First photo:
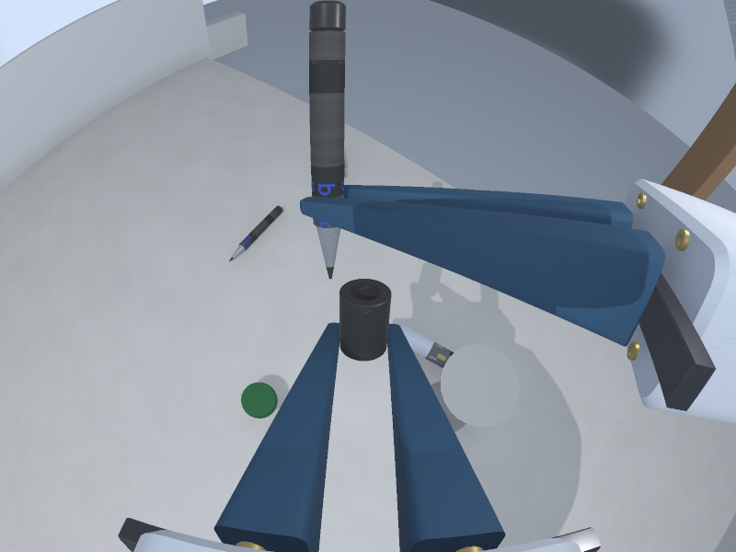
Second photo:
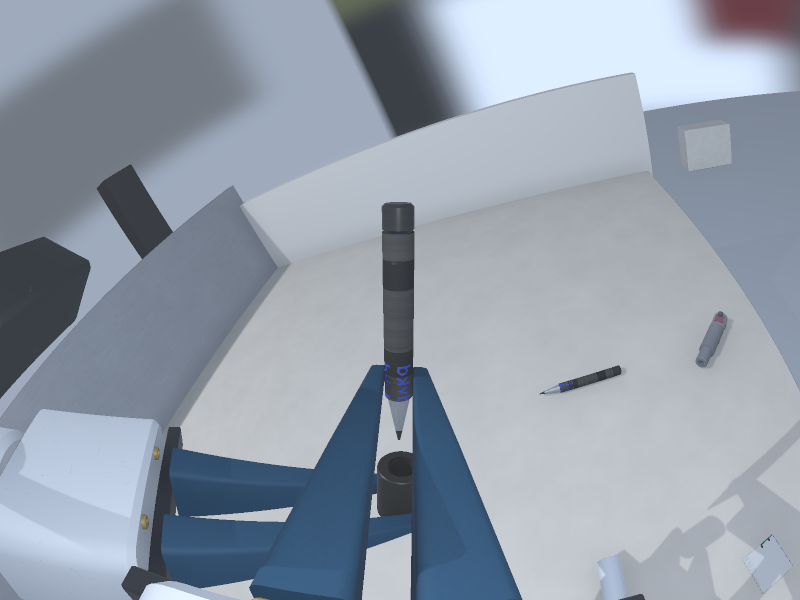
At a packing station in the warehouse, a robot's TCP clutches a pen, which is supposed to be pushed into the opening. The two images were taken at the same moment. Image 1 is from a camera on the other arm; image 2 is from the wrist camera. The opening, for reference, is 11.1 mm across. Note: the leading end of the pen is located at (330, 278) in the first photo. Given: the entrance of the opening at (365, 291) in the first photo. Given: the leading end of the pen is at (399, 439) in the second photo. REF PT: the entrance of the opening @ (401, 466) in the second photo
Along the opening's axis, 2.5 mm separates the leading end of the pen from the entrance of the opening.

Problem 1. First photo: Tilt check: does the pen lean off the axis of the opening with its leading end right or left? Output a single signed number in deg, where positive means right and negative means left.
1

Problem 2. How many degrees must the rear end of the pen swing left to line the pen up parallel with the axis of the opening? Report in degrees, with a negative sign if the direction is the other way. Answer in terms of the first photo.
-1

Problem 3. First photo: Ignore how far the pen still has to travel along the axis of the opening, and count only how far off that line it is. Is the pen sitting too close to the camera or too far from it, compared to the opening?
Too far

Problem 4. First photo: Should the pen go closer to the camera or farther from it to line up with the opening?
Closer

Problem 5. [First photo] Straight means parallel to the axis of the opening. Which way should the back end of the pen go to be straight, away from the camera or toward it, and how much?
Away from the camera, 2 degrees.

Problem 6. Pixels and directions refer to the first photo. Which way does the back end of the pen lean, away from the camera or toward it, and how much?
Toward the camera, 2 degrees.
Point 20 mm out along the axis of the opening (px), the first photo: (367, 239)
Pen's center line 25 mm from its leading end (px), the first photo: (328, 213)
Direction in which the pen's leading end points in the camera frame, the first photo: [-0.03, 0.85, 0.53]
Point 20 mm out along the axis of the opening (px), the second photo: (403, 425)
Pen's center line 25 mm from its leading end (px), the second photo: (398, 387)
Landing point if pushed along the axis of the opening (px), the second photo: (398, 443)
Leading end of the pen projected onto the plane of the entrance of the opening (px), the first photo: (330, 284)

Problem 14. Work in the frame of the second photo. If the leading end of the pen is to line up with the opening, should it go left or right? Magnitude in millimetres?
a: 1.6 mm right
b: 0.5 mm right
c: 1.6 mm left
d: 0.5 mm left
a

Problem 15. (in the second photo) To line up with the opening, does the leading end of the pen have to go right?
Yes

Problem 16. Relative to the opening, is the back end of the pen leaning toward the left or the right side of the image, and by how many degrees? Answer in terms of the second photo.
Toward the left side, 2 degrees

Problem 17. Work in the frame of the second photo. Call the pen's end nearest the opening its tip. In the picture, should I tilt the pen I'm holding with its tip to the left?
Yes
